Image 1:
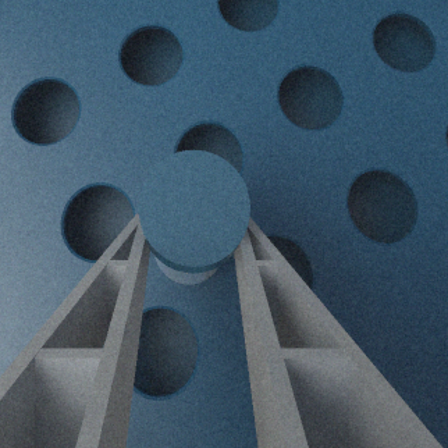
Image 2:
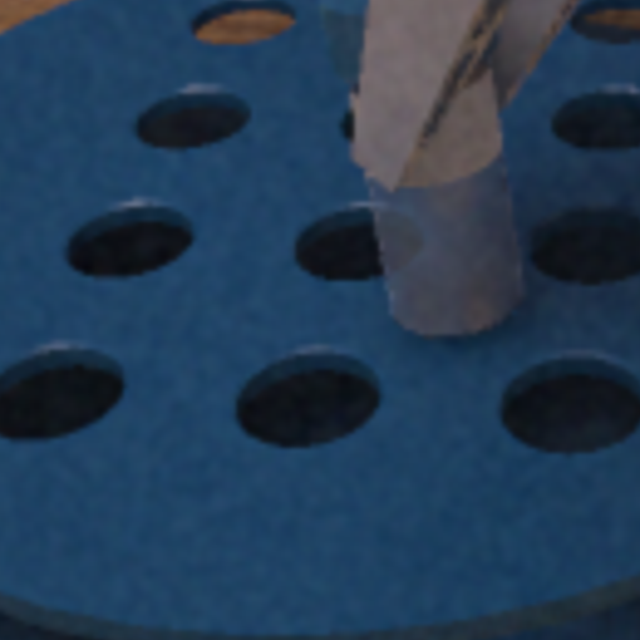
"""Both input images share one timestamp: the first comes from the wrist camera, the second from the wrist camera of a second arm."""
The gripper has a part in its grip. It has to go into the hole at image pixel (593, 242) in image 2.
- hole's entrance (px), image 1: [276, 275]
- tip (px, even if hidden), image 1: [188, 246]
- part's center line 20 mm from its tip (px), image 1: [190, 230]
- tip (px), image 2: [459, 304]
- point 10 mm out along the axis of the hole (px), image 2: [590, 179]
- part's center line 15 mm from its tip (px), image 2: [441, 200]
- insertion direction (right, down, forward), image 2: [0.06, 0.89, 0.46]
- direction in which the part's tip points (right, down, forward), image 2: [0.13, 0.92, 0.38]
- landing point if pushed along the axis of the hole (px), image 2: [459, 310]
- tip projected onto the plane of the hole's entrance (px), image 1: [188, 246]
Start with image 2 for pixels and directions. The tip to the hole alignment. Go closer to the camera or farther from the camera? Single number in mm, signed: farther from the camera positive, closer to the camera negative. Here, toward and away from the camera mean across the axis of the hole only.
12.6
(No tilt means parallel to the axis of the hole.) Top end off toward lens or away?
away
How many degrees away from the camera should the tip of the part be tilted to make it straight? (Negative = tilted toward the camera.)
5°
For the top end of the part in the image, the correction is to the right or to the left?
right
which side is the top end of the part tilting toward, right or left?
left
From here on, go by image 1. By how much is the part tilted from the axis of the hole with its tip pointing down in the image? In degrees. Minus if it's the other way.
6
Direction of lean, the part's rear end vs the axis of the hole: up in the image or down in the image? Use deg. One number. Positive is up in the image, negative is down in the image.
6
